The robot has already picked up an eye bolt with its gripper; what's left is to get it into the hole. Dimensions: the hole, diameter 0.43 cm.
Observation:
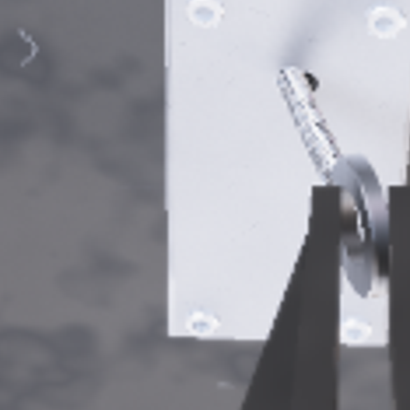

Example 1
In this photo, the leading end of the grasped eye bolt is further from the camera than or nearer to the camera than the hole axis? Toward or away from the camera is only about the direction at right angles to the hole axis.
Nearer
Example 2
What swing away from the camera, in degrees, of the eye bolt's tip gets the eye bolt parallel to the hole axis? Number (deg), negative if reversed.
-2
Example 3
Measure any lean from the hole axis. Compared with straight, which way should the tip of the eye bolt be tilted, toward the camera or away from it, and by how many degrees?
Toward the camera, 2°
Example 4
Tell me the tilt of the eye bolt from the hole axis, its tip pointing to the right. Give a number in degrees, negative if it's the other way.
-19
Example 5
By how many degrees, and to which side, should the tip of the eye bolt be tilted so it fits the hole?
19° to the right
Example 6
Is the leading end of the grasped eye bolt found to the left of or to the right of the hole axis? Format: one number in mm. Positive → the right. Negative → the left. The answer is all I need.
-2
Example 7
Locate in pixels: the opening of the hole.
(302, 84)
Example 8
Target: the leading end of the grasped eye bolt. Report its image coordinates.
(288, 77)
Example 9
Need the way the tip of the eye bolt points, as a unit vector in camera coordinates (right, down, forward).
[-0.32, -0.55, 0.77]
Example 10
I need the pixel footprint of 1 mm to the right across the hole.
7.2
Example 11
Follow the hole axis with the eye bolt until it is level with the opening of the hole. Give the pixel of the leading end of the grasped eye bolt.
(289, 71)
